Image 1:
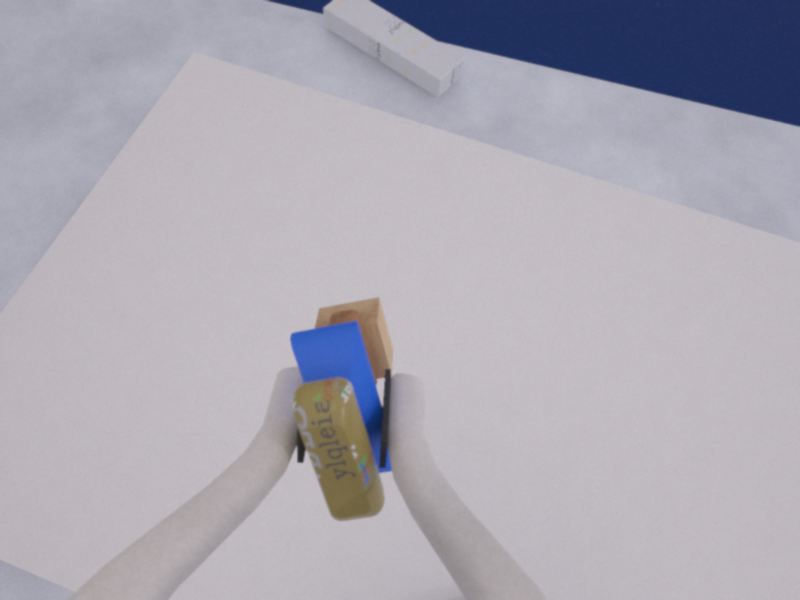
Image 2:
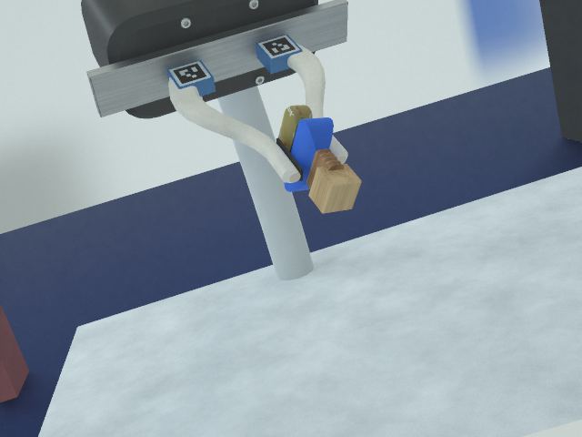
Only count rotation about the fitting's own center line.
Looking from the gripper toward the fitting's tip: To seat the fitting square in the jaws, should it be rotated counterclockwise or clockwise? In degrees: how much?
16.4° clockwise

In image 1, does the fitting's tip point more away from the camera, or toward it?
away

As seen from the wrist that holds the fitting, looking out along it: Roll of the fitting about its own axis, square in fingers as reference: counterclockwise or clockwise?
counterclockwise

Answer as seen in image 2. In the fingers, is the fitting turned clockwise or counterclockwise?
clockwise

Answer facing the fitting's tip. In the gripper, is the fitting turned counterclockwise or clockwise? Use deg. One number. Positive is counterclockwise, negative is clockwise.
-16.4
